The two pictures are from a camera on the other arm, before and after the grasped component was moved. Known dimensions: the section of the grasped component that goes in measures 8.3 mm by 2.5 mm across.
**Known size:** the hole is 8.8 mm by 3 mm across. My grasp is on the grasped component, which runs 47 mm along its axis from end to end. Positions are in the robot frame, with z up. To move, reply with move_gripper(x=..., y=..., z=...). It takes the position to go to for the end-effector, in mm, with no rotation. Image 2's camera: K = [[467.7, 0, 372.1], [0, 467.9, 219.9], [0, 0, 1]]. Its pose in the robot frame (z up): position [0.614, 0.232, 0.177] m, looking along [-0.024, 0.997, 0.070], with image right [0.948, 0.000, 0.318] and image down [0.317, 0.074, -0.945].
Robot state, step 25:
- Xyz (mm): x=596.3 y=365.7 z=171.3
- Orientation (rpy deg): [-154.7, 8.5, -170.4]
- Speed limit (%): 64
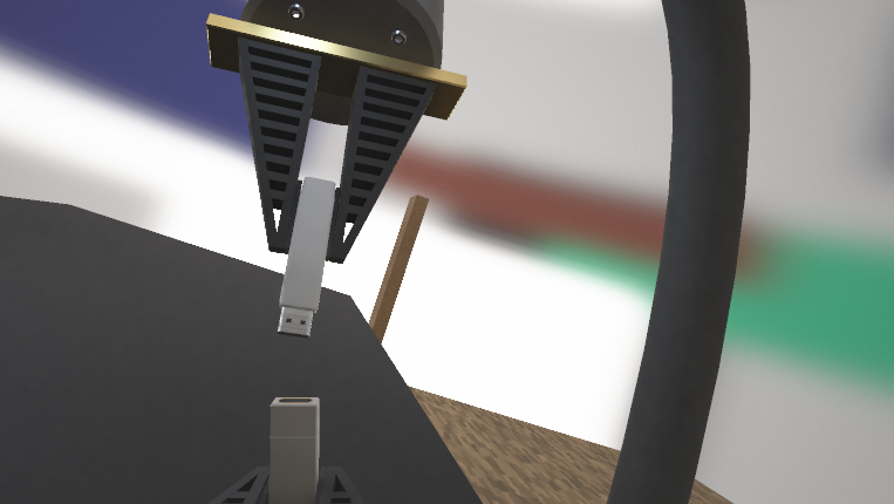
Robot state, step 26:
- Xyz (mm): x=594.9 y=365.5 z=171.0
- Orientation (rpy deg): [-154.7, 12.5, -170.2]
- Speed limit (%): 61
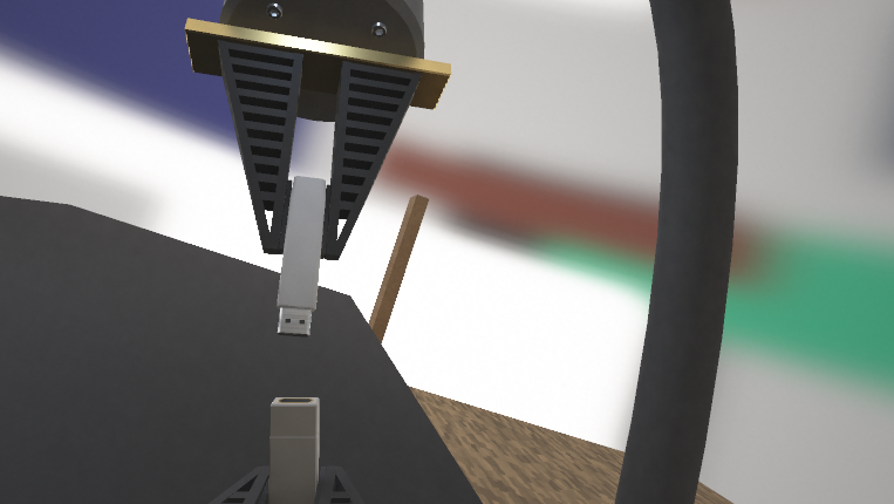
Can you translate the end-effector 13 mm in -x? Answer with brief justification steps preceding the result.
Now at x=594.9 y=365.5 z=171.0
Move by x=-13.0 y=0.0 z=0.0
x: 594.9 - 13.0 = 581.9
y: 365.5 + 0.0 = 365.5
z: 171.0 + 0.0 = 171.0
Answer: move_gripper(x=581.9, y=365.5, z=171.0)
